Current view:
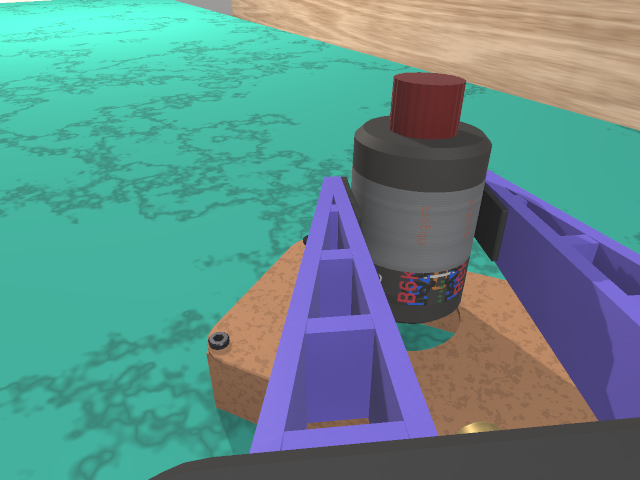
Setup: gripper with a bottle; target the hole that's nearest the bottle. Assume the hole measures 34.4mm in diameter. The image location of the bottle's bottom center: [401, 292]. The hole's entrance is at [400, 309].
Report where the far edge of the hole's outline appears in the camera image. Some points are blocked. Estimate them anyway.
[404, 275]
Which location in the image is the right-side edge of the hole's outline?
[460, 316]
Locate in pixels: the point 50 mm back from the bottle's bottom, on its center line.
[424, 120]
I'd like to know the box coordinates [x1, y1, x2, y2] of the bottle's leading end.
[351, 266, 452, 323]
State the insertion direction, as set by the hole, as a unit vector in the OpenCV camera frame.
[0.01, 0.85, 0.52]
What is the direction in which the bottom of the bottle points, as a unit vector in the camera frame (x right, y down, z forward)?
[-0.03, 0.88, 0.48]
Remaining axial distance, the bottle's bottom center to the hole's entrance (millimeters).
6.0 mm
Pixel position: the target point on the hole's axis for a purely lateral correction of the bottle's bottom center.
[402, 293]
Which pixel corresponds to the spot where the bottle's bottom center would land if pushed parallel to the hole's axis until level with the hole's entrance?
[400, 308]
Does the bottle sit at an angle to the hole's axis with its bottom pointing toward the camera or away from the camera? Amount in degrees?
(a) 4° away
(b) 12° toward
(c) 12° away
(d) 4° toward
d
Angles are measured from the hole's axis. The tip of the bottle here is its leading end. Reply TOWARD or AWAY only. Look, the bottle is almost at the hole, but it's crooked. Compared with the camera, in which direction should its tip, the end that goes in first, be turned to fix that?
AWAY
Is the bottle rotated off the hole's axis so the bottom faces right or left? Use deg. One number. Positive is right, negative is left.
-1
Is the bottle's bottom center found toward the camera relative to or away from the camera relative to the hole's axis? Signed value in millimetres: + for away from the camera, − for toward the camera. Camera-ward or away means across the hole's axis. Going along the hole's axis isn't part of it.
0.4
